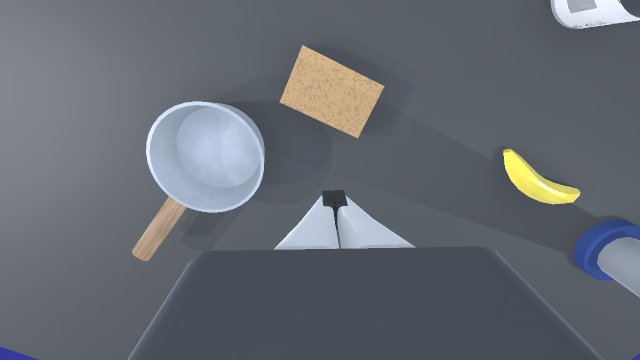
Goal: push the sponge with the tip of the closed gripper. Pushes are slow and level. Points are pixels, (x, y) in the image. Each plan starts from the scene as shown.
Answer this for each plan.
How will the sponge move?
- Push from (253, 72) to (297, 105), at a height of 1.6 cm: It slides, and turns counterclockwise by about 20° (seen from above).
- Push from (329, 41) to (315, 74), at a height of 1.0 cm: It slides, and turns counterclockwise by about 25° (seen from above).
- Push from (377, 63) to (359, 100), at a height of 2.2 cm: It slides, and turns clockwise by about 25° (seen from above).
